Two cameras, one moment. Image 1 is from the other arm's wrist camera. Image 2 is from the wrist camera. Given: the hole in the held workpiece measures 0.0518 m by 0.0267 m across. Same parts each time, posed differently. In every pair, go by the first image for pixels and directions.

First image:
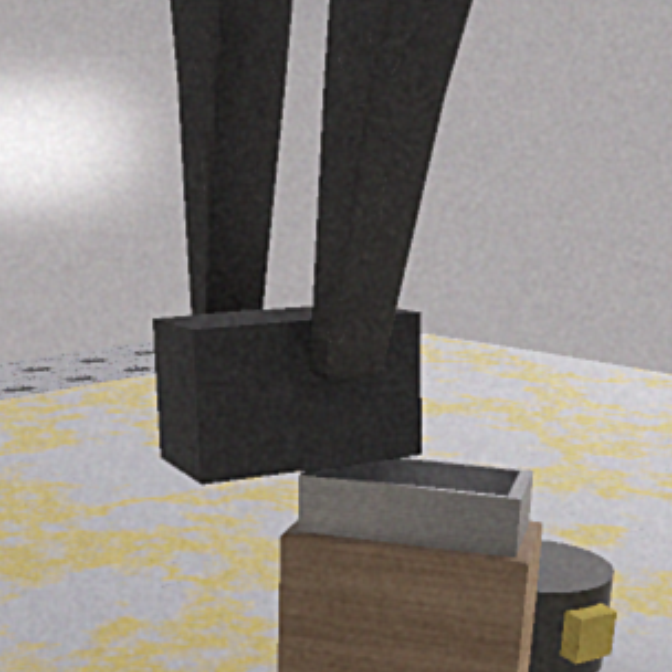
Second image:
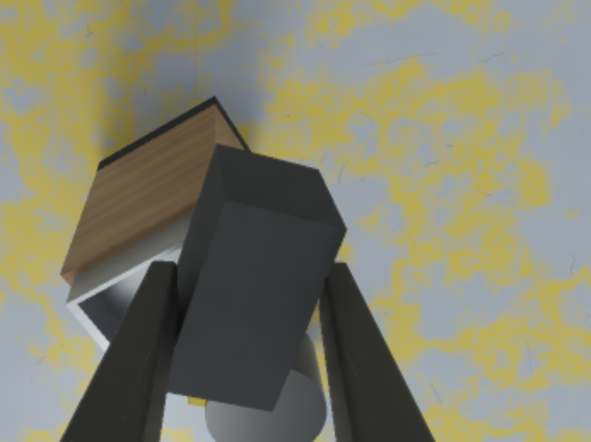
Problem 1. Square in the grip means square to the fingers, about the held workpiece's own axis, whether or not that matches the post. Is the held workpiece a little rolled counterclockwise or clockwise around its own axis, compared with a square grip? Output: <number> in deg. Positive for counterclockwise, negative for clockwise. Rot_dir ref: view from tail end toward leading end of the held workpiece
-18
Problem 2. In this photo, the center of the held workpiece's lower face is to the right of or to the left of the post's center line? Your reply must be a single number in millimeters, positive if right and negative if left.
-30.7
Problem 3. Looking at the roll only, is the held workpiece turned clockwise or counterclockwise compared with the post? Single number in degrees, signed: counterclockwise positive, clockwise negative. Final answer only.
42
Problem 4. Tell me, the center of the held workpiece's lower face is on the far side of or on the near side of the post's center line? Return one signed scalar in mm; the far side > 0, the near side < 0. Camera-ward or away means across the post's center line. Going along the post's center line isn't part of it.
1.7
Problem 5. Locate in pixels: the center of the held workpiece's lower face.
(289, 457)

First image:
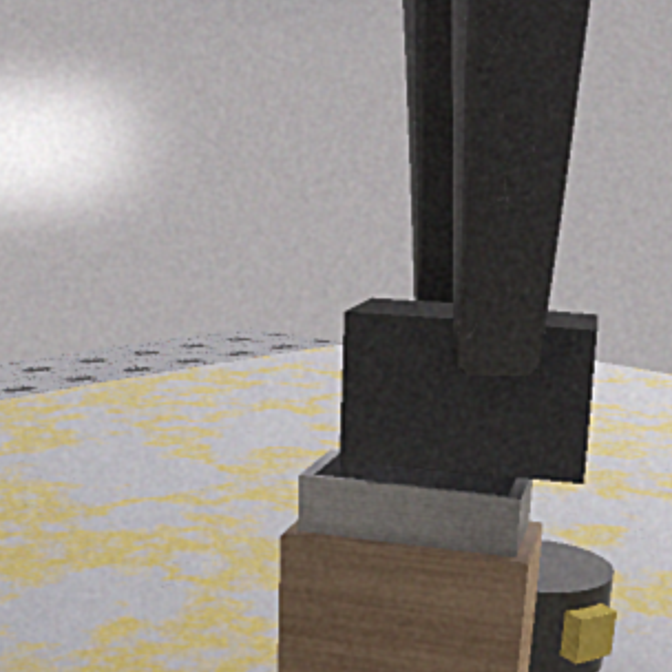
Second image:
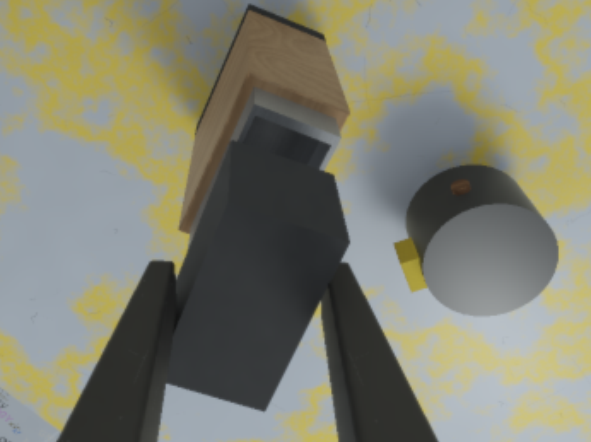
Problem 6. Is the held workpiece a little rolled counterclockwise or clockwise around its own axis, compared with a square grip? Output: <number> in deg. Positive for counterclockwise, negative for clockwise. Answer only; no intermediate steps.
-20
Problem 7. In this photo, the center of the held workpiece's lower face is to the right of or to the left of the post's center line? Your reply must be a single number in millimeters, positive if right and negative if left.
11.1
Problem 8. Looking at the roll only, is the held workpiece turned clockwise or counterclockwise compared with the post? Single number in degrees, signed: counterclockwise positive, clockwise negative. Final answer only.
2
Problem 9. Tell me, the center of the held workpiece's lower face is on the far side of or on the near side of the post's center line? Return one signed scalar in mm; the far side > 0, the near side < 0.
-1.3
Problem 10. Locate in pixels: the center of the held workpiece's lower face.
(468, 456)
